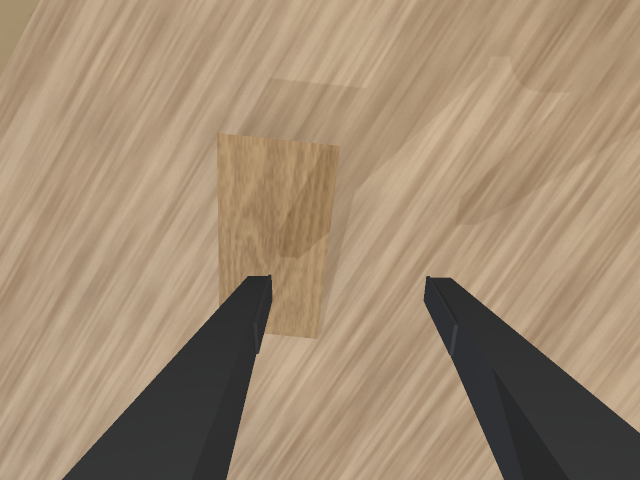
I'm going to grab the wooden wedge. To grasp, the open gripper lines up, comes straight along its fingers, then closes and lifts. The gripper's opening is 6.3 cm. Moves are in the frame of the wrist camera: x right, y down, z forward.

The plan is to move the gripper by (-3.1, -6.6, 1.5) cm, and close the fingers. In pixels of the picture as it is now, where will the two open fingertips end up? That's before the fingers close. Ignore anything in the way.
(208, 137) and (347, 138)

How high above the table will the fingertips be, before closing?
1.2 cm

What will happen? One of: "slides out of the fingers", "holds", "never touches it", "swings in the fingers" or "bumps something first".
holds

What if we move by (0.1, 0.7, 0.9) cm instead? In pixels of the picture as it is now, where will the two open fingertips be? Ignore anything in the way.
(276, 301) and (420, 302)

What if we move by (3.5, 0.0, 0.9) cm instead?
(355, 284) and (499, 285)
